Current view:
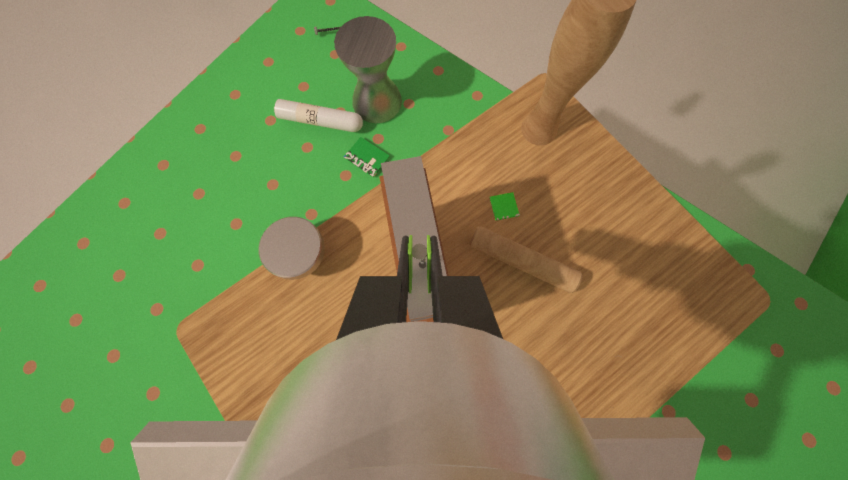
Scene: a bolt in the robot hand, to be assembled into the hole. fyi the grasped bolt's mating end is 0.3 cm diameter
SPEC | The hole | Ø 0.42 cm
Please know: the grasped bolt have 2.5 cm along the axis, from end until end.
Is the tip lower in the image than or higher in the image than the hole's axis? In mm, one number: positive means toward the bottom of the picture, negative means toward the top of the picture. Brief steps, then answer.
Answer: Tip at (422, 260), hole at (422, 264)
Gap along the axis ≈ 7.6 mm
Pushed straight in, it lands at (423, 264)
Its miss has a component of 0.4 px toward the top of the picture
Scale that way ≈ 1.9 px/mm
Offset = 0.4 / 1.9 = 0.2 mm
Answer: -0.2
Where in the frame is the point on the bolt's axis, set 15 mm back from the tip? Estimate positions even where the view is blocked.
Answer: (420, 255)
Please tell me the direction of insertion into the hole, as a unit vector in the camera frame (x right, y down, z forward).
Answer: [0.01, 0.27, 0.96]
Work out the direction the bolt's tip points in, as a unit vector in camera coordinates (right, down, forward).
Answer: [0.06, 0.22, 0.97]
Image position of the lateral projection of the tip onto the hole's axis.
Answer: (422, 261)
